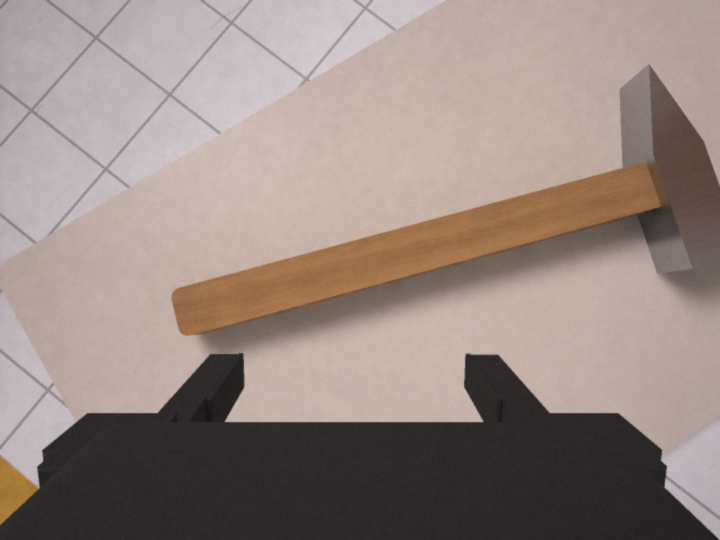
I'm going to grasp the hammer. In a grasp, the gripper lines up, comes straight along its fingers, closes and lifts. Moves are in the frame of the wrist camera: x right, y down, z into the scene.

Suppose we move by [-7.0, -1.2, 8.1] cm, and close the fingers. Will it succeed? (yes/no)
no
